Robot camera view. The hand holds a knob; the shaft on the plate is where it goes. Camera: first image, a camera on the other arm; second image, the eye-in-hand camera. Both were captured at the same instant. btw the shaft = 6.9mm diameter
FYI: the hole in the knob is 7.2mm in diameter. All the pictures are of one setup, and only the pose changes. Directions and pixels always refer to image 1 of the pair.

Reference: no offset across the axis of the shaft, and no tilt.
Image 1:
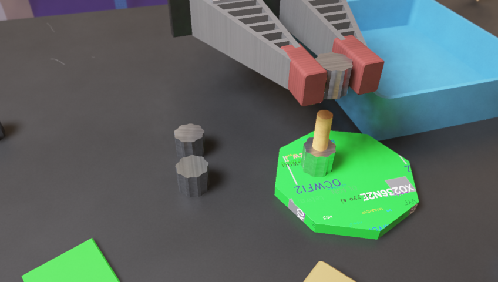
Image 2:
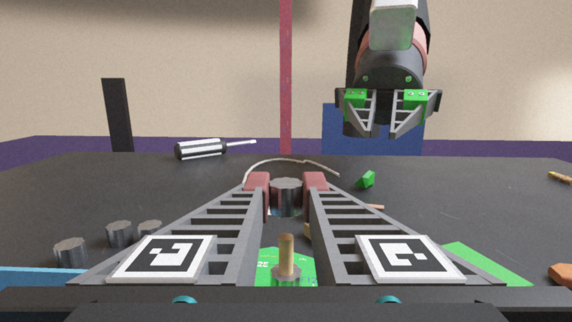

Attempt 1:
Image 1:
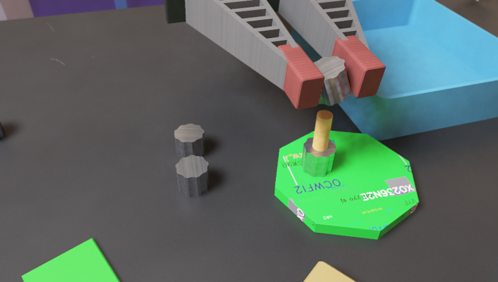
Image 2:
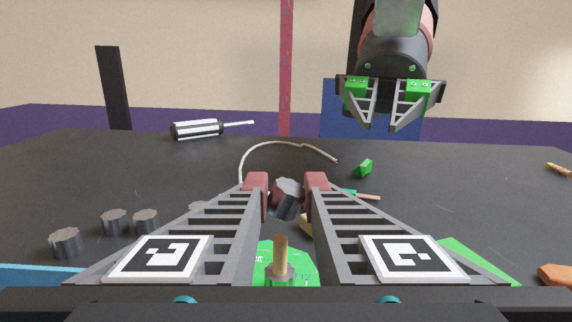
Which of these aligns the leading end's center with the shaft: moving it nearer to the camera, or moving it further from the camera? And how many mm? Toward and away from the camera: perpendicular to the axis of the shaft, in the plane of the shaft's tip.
2.1 mm further

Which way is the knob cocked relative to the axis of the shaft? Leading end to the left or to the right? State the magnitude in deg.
20.0° right

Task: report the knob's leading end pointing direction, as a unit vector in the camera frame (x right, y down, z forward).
[0.36, 0.66, 0.66]

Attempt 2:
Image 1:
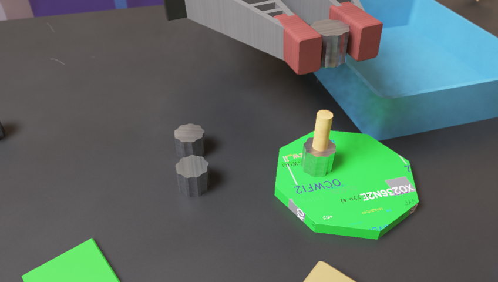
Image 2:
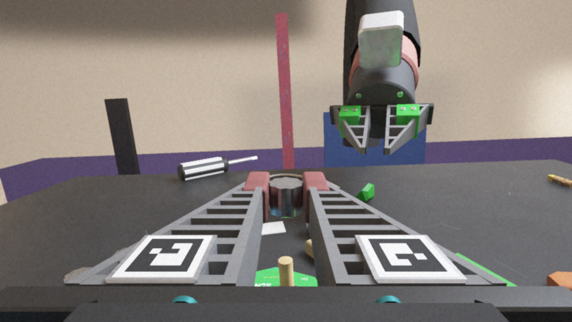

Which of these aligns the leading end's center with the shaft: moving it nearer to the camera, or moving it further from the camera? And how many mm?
1.2 mm nearer

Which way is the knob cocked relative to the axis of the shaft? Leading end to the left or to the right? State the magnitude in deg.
3.6° right

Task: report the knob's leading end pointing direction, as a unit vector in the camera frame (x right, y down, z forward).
[0.05, 0.77, 0.64]

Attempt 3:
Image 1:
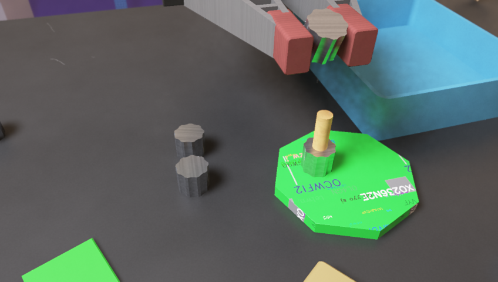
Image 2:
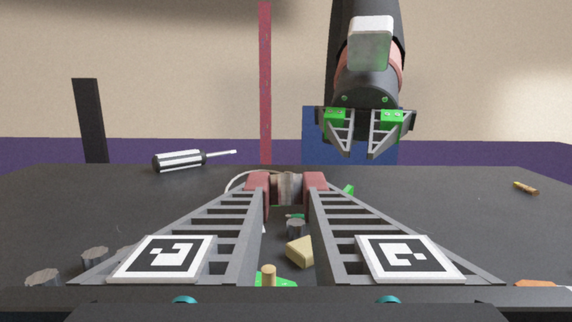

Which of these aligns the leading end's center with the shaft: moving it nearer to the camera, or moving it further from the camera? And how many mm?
3.5 mm further

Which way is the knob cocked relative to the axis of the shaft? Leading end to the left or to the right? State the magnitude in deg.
12.0° left

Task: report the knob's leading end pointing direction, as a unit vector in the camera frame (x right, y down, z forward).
[-0.15, 0.50, 0.85]

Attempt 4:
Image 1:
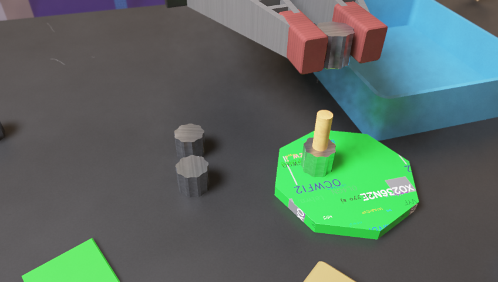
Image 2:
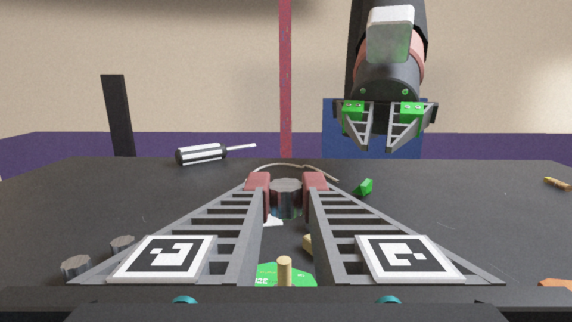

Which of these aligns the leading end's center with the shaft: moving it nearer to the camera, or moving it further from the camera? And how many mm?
0.1 mm nearer

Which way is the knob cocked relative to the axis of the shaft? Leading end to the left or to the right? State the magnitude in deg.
0.9° right

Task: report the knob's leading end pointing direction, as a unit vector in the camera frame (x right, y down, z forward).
[-0.01, 0.80, 0.60]

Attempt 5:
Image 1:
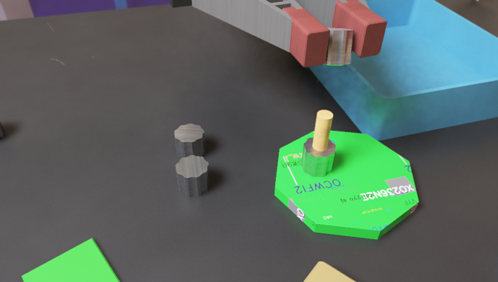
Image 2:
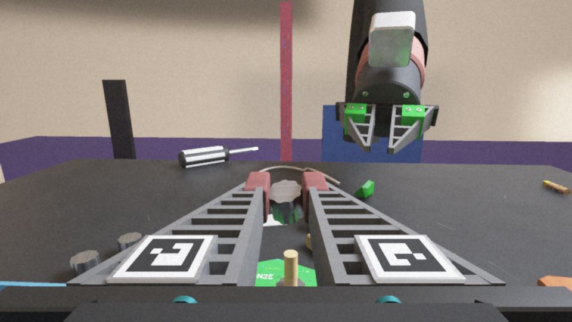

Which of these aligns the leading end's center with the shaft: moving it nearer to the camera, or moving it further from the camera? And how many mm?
3.5 mm nearer

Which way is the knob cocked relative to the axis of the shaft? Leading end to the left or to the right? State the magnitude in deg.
4.0° right

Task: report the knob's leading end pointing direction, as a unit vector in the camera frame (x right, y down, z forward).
[-0.03, 0.94, 0.33]
